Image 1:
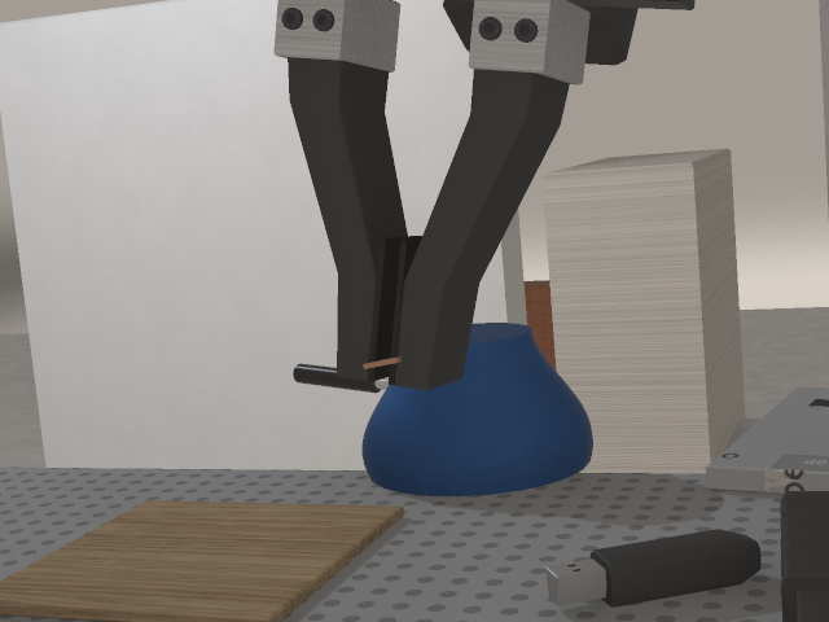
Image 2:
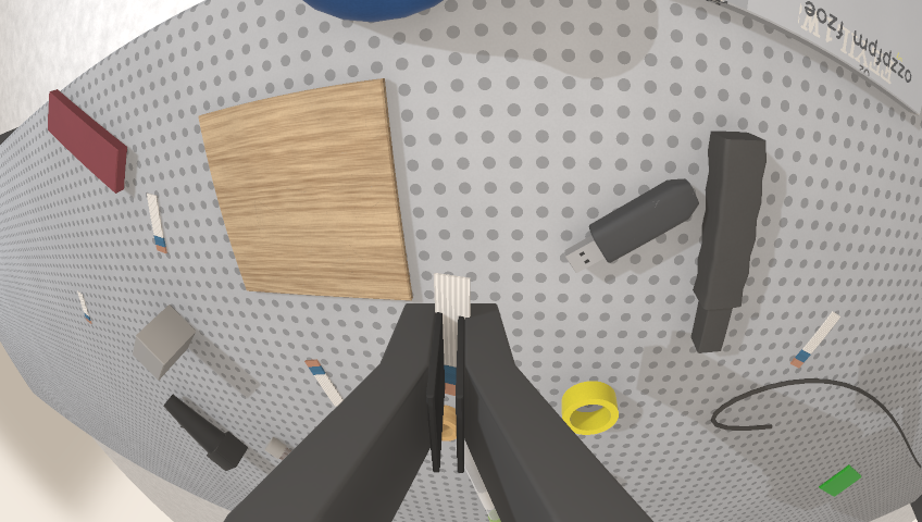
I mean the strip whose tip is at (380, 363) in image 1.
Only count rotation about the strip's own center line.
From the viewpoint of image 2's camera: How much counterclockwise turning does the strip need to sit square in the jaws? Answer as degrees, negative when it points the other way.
19
